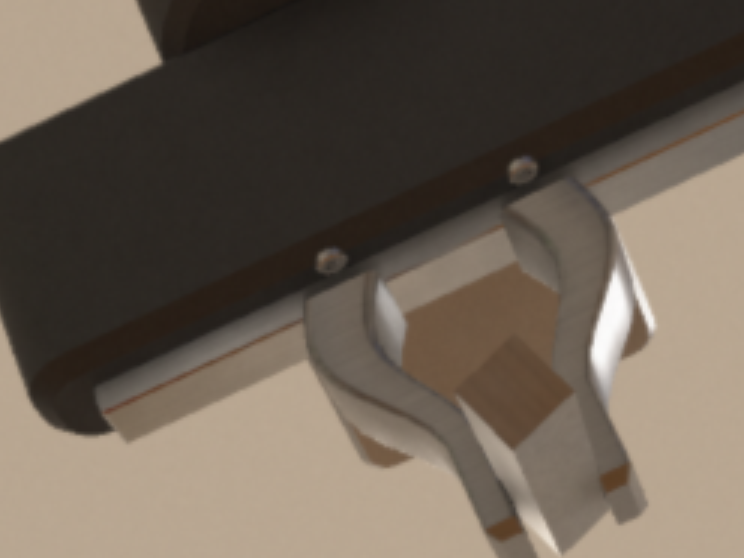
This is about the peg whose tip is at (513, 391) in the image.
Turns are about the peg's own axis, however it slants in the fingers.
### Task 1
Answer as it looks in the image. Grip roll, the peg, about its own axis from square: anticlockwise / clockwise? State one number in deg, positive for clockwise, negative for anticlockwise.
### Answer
-20
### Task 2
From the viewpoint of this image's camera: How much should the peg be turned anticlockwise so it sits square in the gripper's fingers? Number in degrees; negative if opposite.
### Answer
-20
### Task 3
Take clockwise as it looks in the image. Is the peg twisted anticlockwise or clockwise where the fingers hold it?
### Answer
anticlockwise
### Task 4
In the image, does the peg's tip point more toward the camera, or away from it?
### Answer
toward
